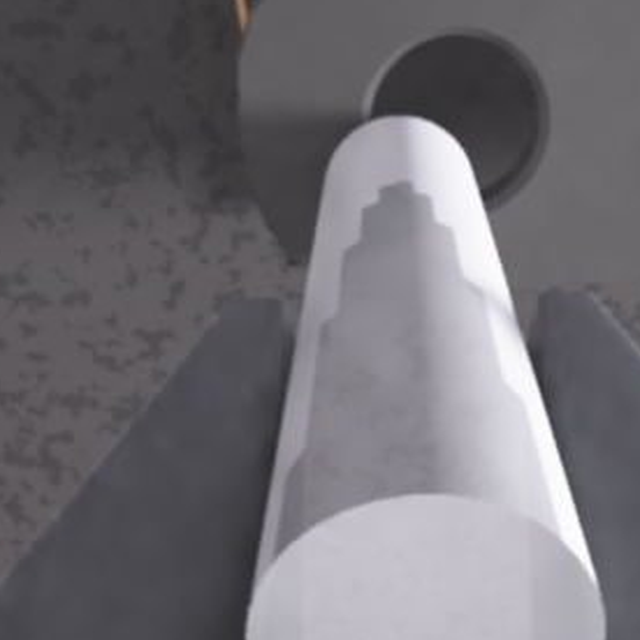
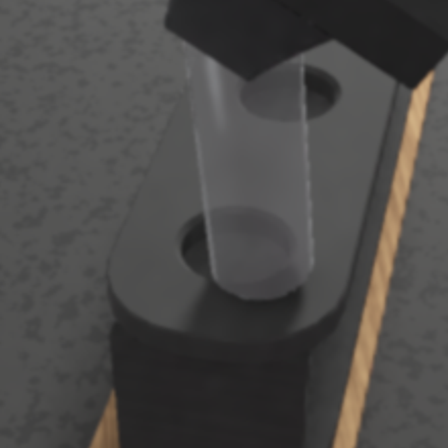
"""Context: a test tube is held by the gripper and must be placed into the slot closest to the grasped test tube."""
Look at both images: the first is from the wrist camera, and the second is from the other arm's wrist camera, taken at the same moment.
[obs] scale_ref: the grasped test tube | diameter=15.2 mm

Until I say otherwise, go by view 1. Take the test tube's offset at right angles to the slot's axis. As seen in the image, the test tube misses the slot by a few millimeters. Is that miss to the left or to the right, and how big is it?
To the left, 6.4 mm

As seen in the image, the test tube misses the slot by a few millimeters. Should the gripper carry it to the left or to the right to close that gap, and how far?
To the right, 6.4 mm

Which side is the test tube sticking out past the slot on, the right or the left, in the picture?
left

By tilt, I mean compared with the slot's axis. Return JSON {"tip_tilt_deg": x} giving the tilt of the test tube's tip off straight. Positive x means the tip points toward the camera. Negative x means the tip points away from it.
{"tip_tilt_deg": -5}

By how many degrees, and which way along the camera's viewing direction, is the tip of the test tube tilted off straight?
5° away from the camera

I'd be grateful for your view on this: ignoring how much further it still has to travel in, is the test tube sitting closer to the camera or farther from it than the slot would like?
farther

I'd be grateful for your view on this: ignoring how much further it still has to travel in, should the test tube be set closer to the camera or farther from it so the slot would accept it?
closer
